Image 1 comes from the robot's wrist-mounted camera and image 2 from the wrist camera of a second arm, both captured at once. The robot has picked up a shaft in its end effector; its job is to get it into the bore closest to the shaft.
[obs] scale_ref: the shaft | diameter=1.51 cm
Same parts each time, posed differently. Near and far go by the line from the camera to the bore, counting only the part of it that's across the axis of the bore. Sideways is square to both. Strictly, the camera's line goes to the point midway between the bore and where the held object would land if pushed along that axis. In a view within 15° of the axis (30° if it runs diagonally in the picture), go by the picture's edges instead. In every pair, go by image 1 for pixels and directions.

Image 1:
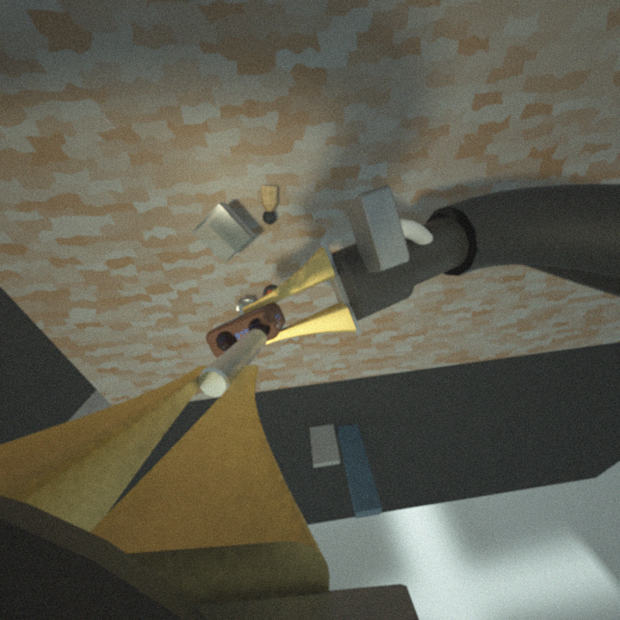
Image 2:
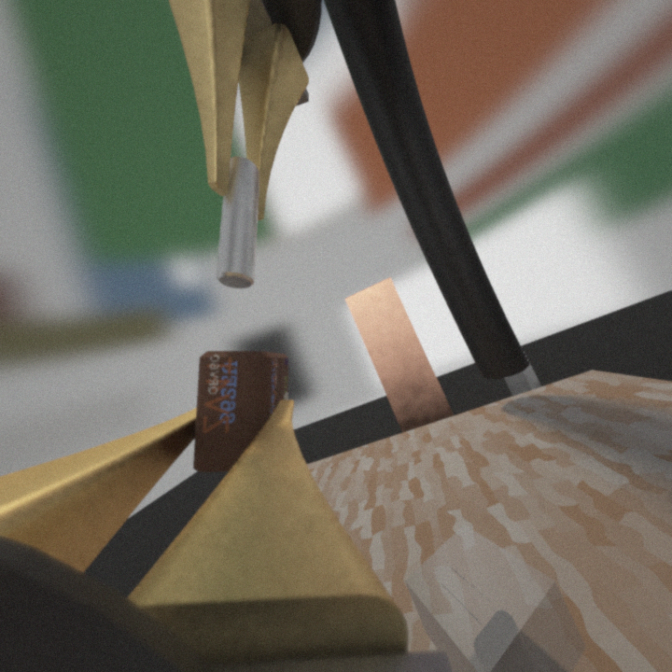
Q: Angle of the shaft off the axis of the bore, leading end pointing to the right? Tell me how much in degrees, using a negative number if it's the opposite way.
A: +5
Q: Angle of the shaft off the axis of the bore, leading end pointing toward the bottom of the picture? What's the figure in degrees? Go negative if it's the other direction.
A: -3
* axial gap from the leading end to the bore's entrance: 30 mm

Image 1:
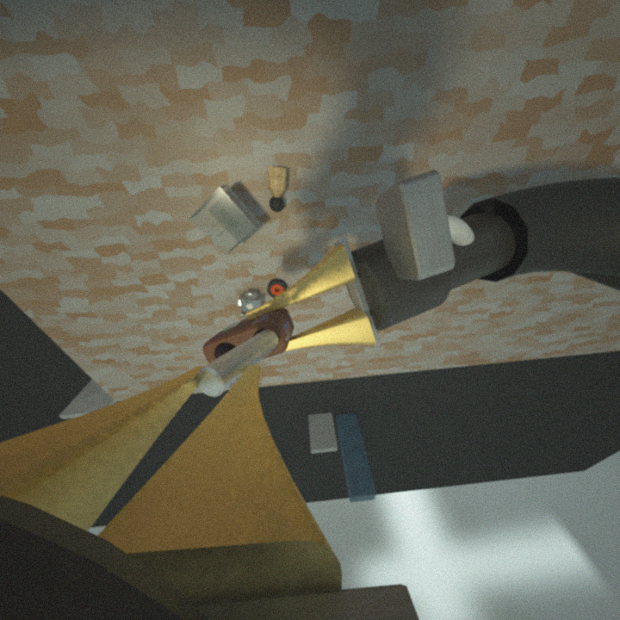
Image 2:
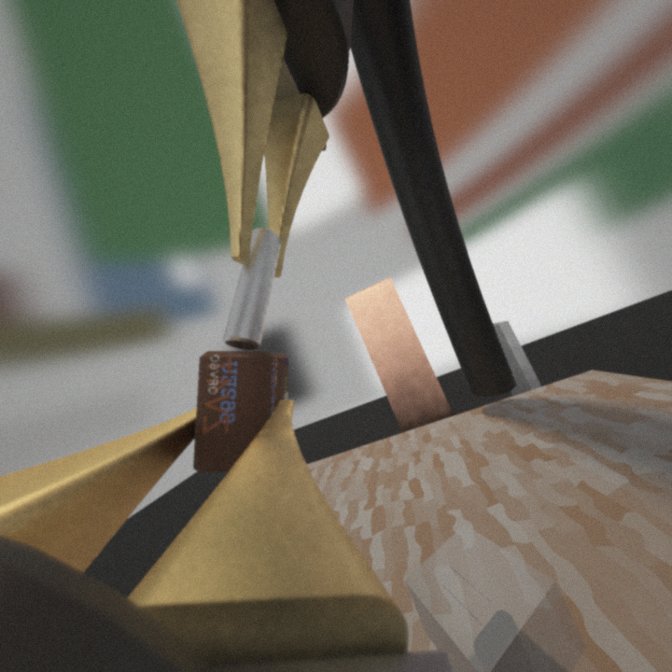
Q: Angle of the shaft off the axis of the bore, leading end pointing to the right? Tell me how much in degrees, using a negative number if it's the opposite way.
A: +16
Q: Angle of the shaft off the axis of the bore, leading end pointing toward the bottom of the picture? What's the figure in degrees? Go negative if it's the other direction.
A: 0
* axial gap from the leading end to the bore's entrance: 3 mm

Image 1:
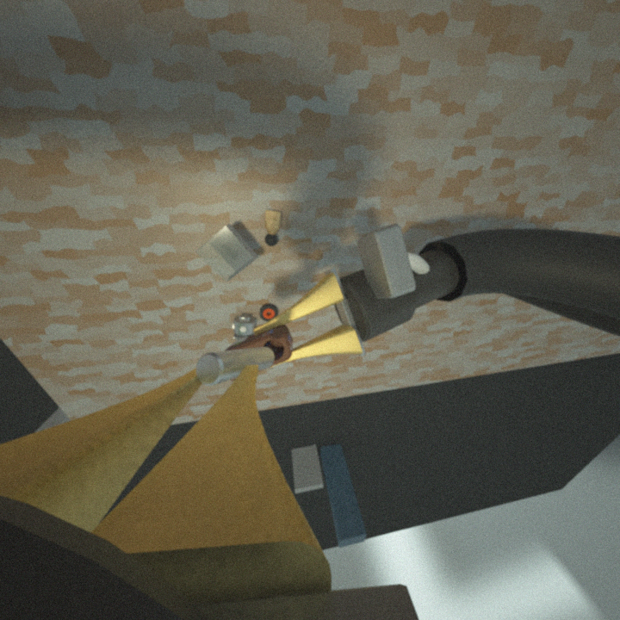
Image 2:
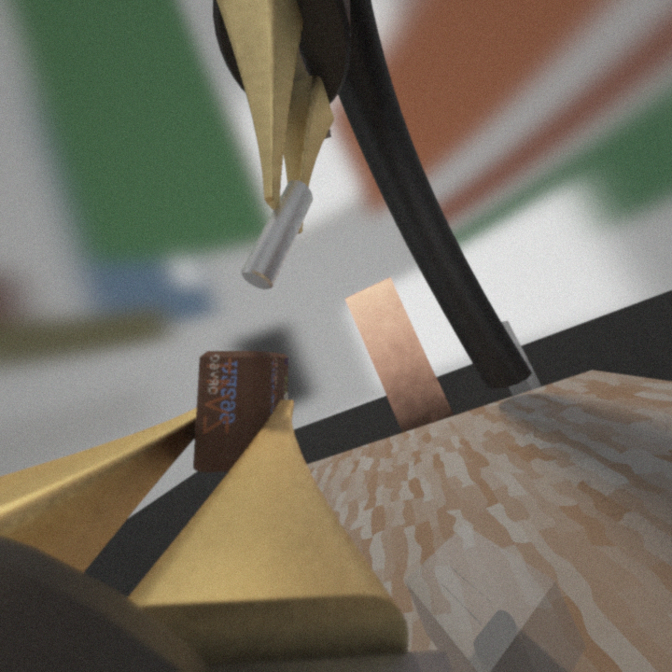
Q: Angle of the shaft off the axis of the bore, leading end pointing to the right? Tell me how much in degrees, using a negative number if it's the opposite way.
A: +22
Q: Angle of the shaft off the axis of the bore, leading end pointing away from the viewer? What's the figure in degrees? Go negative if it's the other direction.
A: +5
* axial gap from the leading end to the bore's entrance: 32 mm

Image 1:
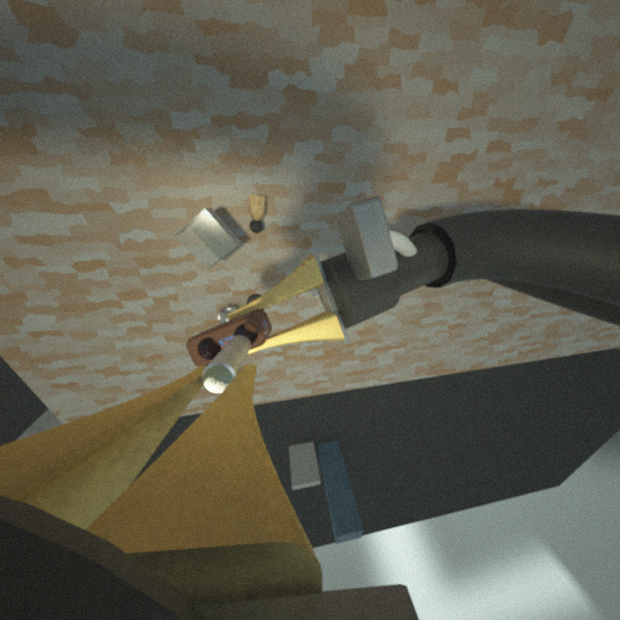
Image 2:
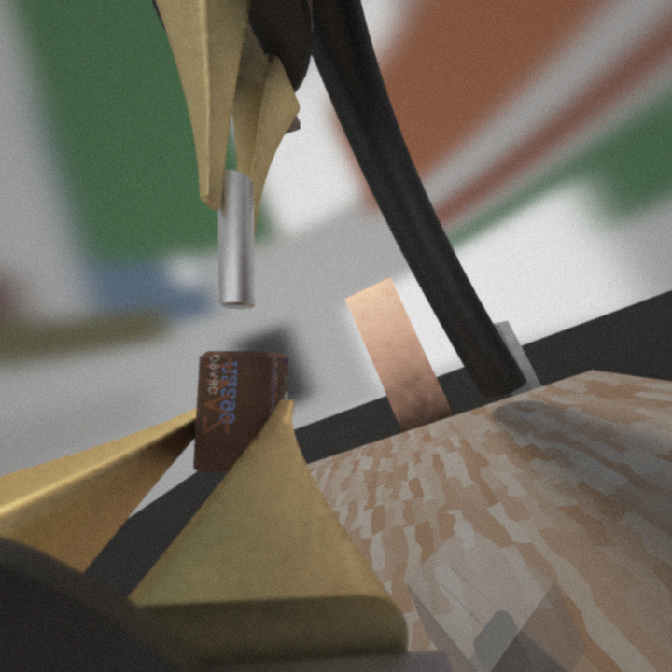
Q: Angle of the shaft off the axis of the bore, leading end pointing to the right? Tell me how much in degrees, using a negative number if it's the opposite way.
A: -5
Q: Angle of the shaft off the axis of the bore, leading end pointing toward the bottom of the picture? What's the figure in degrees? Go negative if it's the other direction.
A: 0
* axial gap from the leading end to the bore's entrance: 20 mm

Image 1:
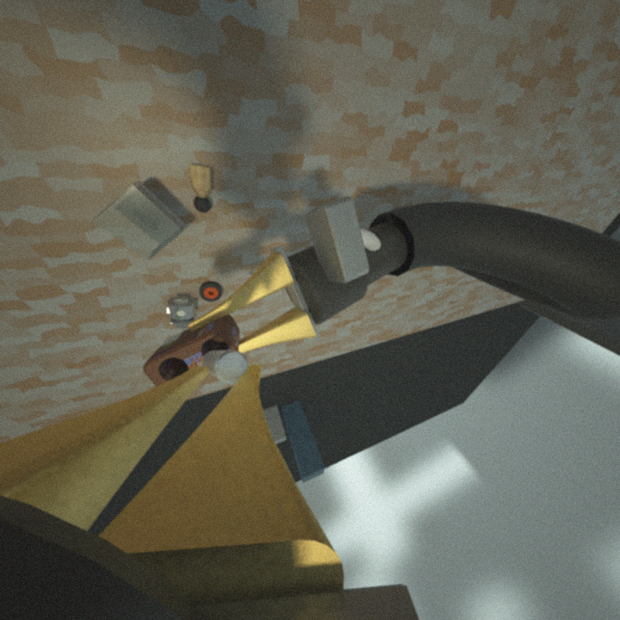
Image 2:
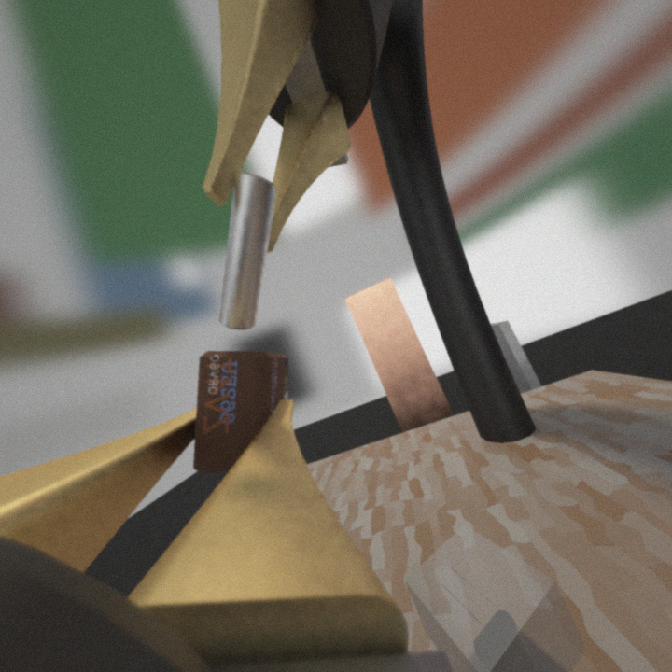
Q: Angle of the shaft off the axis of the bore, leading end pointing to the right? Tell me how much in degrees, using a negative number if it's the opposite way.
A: -8
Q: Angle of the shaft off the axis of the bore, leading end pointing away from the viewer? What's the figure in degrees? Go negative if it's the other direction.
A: +27
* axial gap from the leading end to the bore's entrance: 12 mm

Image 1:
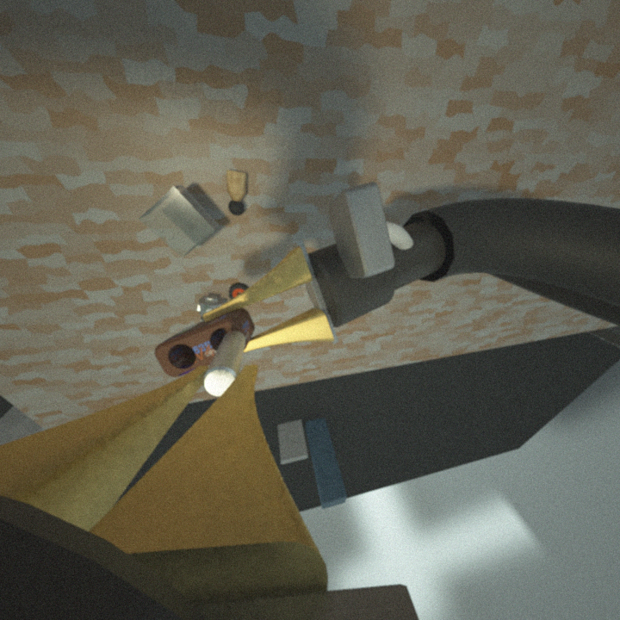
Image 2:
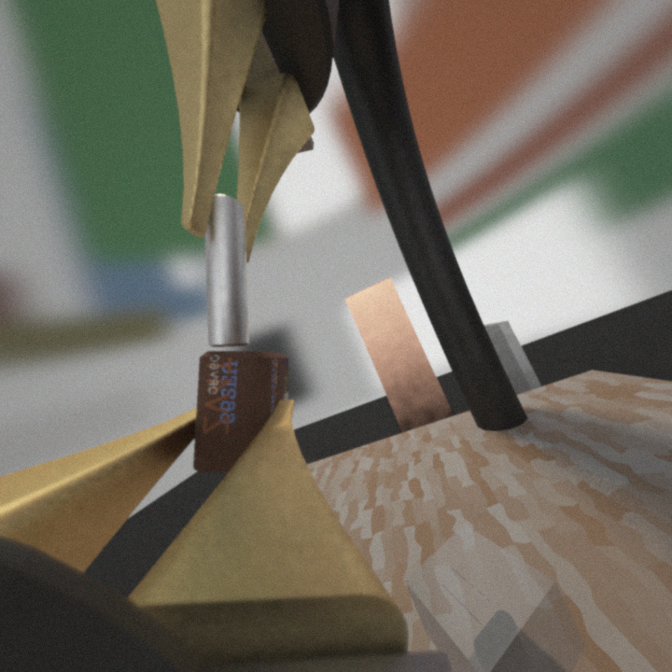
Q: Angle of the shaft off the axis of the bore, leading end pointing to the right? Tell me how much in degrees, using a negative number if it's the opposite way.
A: -6
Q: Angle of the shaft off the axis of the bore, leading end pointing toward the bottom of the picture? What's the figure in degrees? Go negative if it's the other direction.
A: 0
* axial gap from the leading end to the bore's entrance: 2 mm
